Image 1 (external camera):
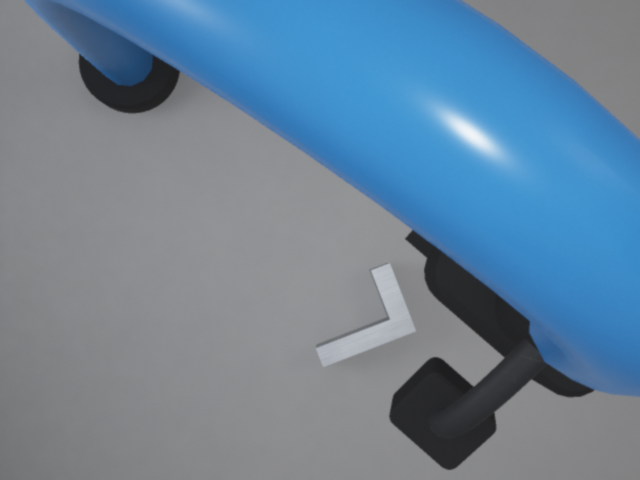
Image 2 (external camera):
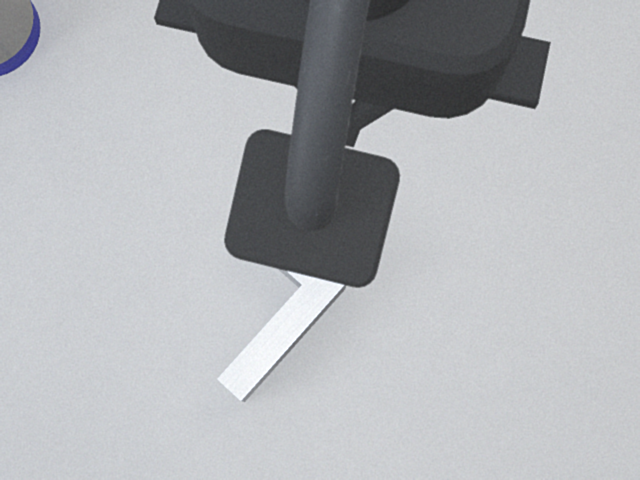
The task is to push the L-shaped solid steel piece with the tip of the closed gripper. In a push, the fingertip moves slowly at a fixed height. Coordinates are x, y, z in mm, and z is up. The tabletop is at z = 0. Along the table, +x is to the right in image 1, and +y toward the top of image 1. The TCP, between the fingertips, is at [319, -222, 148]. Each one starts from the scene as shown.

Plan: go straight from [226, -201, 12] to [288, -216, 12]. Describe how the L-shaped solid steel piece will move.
It slides, and turns clockwise by about 30° (seen from above).

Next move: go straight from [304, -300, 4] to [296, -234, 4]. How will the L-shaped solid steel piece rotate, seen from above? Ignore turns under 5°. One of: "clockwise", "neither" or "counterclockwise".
counterclockwise

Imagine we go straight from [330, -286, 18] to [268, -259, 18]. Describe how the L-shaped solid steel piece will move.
It slides, and turns counterclockwise by about 25° (seen from above).
